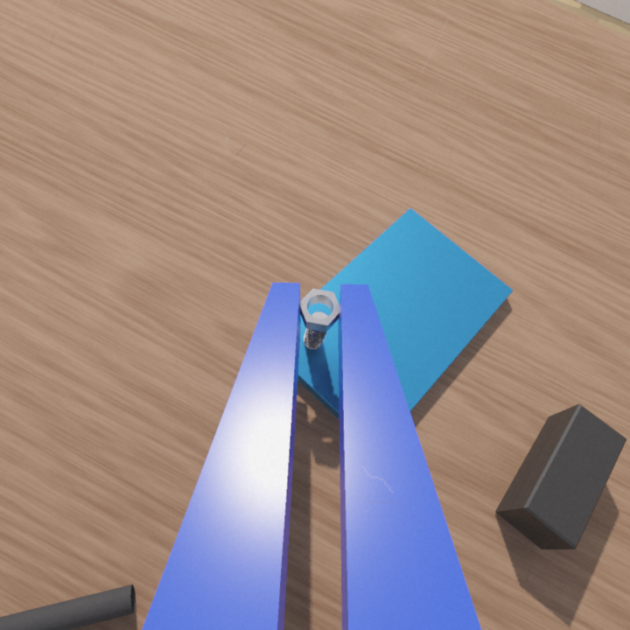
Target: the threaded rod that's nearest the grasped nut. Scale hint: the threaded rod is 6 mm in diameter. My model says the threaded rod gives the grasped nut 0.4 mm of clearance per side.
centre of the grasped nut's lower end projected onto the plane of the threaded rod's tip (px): [317, 320]

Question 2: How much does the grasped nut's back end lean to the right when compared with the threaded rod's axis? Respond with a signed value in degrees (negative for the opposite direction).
-4

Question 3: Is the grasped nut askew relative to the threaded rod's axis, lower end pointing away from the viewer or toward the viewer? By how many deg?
away, 3°
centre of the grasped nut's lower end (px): [319, 314]
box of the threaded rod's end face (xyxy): [309, 311, 330, 330]
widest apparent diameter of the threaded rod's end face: 21 px
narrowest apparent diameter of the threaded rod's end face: 19 px
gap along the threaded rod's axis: 4.0 mm
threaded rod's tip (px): [319, 321]
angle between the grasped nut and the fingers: 70°
